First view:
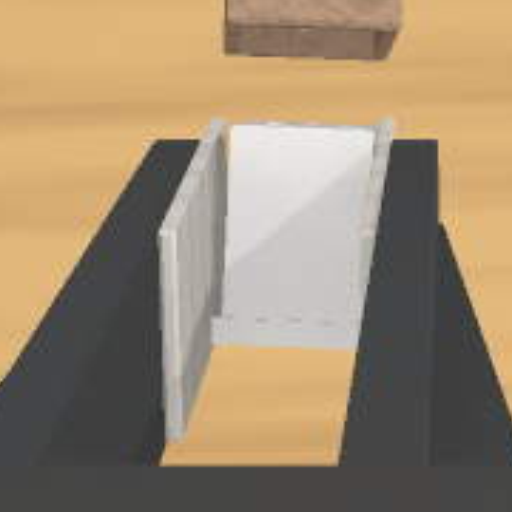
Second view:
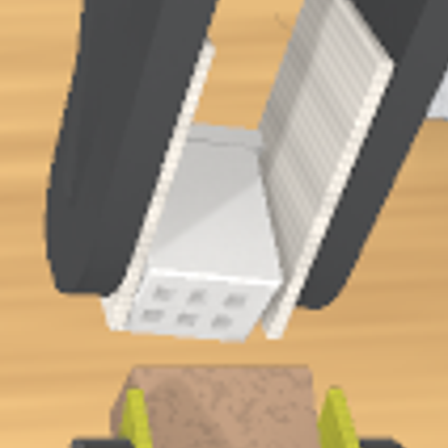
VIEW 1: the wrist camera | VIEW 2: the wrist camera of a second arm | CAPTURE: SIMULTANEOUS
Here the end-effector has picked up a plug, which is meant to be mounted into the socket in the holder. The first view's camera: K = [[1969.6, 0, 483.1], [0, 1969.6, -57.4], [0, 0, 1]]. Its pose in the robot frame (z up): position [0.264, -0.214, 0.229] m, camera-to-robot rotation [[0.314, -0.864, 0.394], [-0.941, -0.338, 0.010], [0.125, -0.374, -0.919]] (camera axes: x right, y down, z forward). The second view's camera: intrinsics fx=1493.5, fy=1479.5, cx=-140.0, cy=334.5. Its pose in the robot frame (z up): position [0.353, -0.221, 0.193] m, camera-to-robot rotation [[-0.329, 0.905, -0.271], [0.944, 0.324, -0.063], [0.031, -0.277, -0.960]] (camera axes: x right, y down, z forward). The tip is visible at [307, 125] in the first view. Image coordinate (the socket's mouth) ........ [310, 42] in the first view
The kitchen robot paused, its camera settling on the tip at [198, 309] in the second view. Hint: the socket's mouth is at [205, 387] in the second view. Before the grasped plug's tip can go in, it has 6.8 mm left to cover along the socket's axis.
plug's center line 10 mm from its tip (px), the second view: [183, 216]
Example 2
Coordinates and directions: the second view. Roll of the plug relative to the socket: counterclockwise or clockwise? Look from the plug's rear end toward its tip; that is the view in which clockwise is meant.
counterclockwise
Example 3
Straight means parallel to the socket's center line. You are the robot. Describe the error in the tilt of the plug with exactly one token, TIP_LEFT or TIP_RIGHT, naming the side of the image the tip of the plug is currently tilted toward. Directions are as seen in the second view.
TIP_RIGHT
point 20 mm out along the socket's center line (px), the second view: [186, 165]
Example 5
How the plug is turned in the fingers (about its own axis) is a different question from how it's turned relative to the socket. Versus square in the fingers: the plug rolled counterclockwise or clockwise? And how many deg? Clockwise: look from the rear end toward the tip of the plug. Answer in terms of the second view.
0 degrees
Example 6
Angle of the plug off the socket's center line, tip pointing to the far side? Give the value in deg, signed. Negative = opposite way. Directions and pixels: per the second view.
-14
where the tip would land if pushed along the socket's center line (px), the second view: [205, 387]
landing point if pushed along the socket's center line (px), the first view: [310, 42]
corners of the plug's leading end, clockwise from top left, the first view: [231, 124], [245, 120], [380, 126], [373, 130]
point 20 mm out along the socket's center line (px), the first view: [303, 293]
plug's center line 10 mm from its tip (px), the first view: [301, 251]
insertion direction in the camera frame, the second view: [0.00, 0.94, -0.35]
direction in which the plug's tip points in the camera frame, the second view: [0.00, 0.81, -0.58]
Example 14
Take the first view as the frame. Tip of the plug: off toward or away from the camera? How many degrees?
Toward, 15°
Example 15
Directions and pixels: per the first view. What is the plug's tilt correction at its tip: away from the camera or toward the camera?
The tip needs 15° away from the camera.
